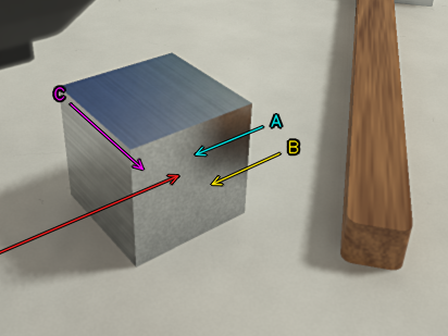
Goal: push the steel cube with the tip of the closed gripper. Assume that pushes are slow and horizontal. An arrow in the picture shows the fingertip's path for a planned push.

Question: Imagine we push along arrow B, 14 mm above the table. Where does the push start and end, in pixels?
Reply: From (279, 153) to (212, 184)

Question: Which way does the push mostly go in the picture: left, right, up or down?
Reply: left

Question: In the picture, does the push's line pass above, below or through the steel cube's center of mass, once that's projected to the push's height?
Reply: Below it

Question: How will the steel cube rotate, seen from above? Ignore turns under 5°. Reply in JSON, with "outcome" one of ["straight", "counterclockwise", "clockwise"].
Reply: {"outcome": "clockwise"}
